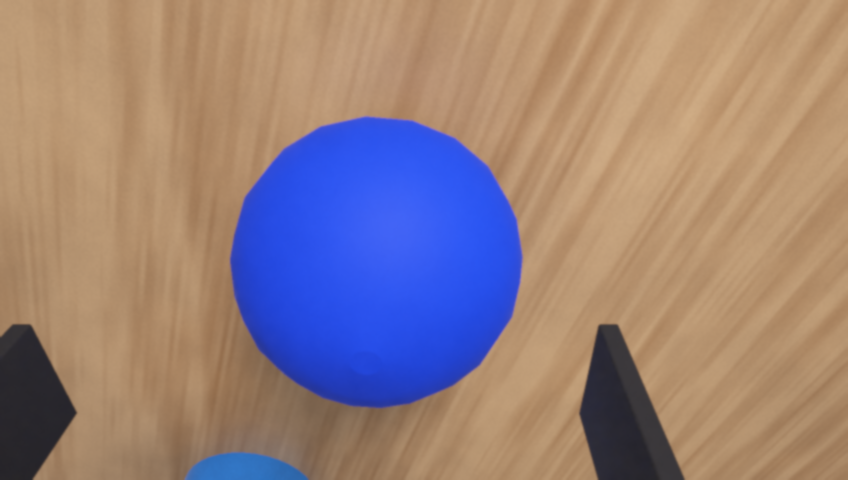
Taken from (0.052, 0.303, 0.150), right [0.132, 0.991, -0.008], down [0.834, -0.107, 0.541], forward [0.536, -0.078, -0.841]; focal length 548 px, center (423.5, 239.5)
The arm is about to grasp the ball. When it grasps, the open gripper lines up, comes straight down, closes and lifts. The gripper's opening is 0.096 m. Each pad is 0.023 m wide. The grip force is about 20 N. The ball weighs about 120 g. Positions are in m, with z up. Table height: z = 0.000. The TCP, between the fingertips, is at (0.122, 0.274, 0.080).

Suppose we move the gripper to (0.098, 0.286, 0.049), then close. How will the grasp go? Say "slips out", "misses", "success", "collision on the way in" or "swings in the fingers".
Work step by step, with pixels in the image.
Open fingertips: (141, 165) and (615, 163)
Their height above the table: 0.049 m
Way in: clear.
The fingers overlap it by 0.015 m from their tips.
They meet a corner or a slope.
That's too steep for friction to hold.
Answer: slips out

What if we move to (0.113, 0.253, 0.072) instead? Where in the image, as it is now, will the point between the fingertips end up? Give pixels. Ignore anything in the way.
(207, 313)

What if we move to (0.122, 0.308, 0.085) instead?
(515, 375)
